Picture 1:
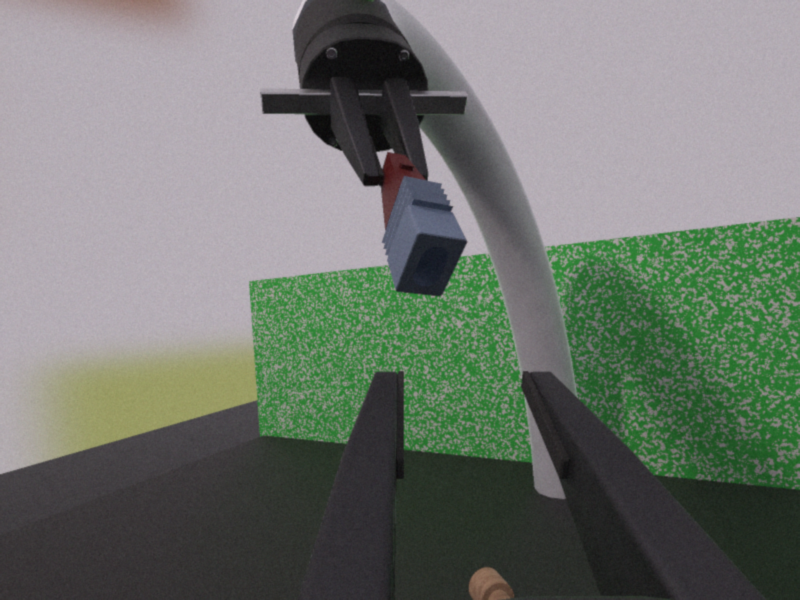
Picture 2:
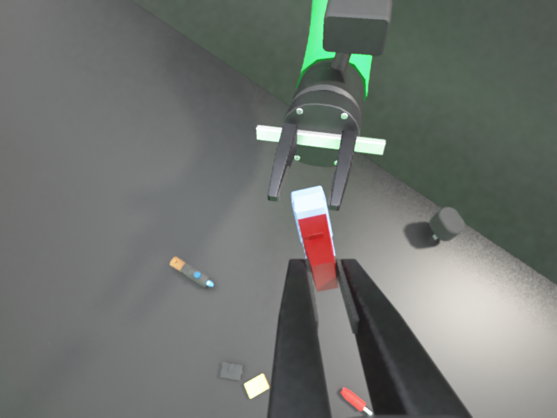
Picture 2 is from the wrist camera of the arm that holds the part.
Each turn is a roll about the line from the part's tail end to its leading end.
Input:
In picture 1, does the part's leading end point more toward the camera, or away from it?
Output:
Toward
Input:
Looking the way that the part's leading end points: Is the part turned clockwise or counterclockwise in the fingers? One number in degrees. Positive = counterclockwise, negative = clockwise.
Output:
+13
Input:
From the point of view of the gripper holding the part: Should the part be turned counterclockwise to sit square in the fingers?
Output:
No
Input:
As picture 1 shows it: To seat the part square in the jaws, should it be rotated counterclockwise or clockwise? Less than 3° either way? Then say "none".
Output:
Counterclockwise
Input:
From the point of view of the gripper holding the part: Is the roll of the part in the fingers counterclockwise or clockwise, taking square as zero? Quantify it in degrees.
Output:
Counterclockwise, 13°
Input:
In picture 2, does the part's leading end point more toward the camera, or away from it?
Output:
Away
